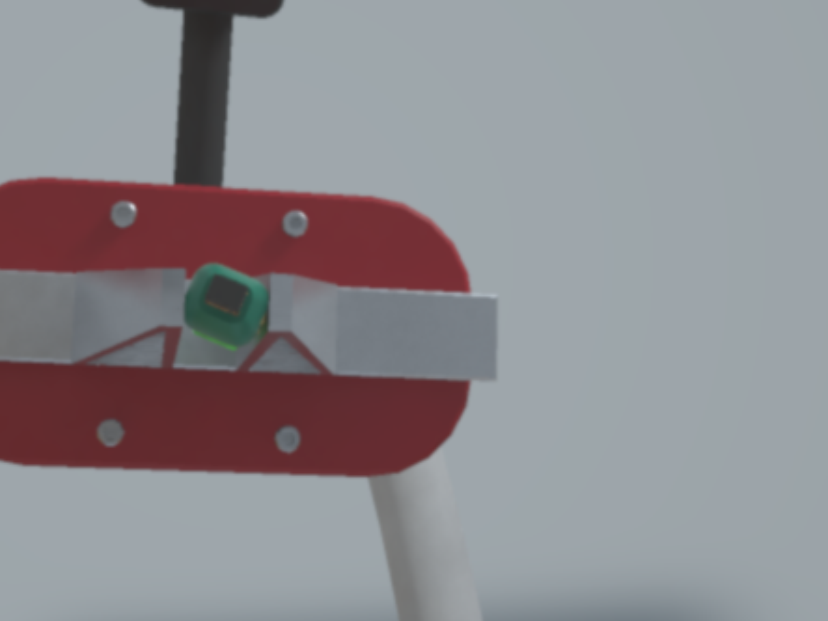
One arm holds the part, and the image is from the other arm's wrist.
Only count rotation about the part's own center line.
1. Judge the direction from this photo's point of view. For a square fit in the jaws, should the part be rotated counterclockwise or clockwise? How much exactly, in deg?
counterclockwise, 21°
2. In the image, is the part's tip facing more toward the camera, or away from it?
toward
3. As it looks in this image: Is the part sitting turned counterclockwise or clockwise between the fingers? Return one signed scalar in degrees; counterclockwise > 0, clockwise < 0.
-21
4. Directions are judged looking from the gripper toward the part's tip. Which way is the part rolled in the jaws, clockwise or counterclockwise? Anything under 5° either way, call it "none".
counterclockwise
